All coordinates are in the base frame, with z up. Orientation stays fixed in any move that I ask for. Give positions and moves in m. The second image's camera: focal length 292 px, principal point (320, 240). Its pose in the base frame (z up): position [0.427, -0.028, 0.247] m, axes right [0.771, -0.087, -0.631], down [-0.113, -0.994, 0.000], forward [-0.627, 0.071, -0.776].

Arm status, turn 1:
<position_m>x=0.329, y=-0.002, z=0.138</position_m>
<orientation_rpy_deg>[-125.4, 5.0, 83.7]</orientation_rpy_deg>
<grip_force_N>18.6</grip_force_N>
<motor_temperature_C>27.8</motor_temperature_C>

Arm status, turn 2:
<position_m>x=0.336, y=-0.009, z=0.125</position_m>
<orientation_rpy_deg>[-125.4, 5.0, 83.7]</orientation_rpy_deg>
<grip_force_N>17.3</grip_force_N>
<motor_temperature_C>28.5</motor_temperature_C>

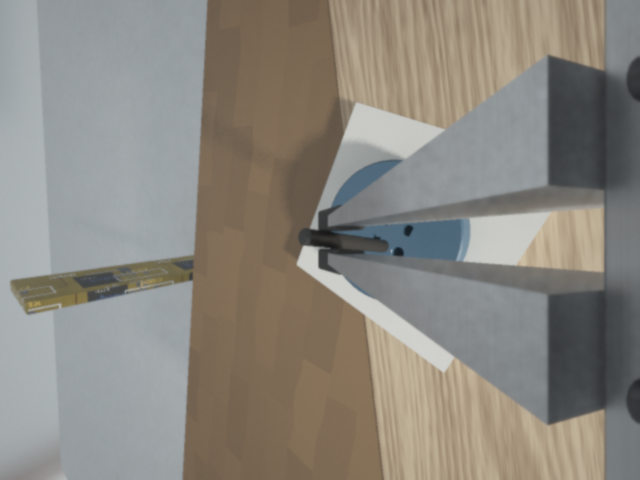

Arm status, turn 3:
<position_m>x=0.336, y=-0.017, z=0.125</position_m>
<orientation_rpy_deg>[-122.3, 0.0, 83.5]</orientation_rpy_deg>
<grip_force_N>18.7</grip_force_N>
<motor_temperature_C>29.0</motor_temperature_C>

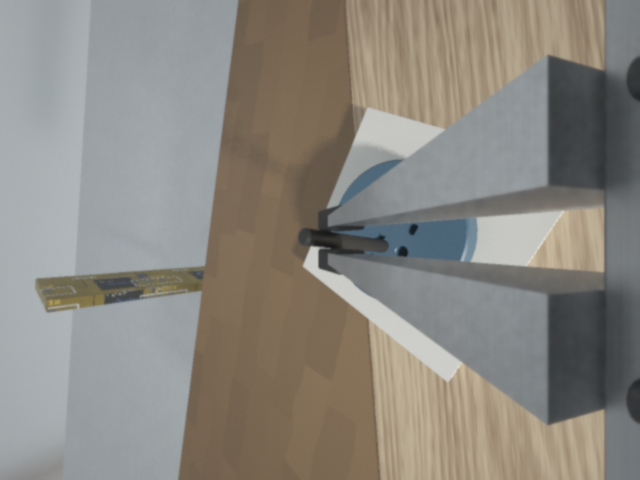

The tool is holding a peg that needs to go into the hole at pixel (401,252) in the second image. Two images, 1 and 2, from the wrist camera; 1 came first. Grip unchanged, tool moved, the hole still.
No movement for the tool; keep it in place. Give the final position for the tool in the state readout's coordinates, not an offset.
x=0.336, y=-0.017, z=0.125
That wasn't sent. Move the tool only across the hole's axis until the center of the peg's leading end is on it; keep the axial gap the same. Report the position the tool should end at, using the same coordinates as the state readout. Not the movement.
x=0.333, y=-0.022, z=0.125
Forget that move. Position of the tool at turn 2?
x=0.336, y=-0.009, z=0.125
